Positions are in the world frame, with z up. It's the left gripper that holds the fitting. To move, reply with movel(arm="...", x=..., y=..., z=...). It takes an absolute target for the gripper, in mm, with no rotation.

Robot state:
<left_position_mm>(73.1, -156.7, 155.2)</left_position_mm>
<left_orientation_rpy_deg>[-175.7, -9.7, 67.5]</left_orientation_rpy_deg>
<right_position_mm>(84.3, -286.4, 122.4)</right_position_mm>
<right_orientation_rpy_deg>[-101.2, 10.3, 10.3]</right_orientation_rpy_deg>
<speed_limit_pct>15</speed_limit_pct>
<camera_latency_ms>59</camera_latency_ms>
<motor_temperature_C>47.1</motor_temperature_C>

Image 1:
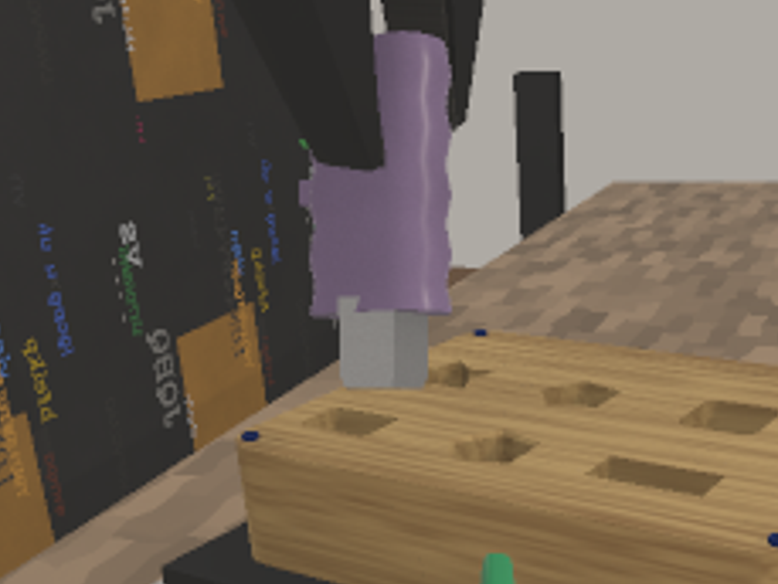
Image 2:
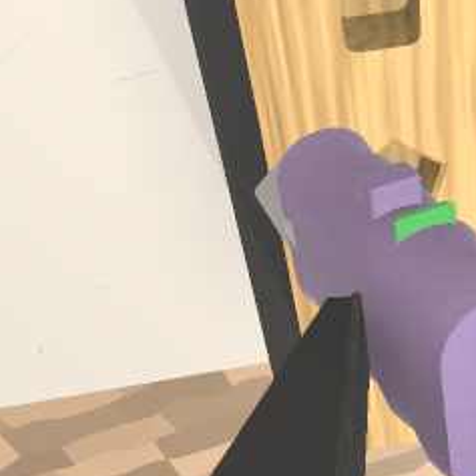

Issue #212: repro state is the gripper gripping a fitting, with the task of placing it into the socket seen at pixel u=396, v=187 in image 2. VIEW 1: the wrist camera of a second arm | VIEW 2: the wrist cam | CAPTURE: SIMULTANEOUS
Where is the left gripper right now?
(73.1, -156.7, 155.2)
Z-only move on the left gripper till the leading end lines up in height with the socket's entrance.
movel(arm="left", x=73.1, y=-156.7, z=138.3)
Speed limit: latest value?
15%
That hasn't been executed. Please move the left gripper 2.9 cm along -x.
movel(arm="left", x=44.1, y=-156.7, z=155.2)
